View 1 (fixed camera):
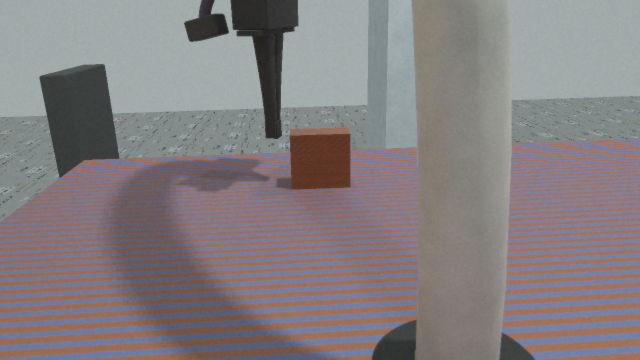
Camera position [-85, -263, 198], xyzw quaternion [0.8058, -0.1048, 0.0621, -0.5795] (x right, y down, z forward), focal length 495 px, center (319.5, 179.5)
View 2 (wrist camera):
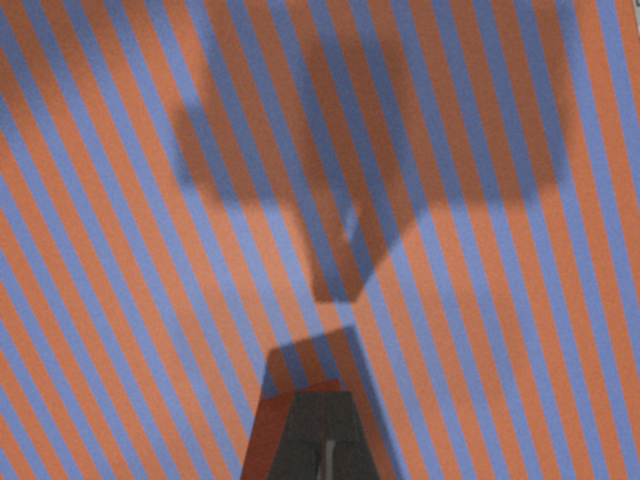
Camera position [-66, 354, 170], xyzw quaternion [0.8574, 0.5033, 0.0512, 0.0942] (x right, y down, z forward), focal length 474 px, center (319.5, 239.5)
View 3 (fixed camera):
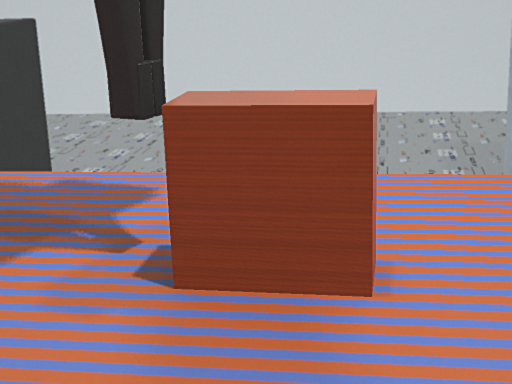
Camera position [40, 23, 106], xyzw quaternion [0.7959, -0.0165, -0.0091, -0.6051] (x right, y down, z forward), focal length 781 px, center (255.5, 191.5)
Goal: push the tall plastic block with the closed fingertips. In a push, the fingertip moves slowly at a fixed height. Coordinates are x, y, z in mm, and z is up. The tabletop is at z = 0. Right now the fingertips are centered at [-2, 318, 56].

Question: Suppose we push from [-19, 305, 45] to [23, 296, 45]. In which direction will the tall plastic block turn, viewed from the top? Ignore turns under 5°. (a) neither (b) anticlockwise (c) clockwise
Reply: a
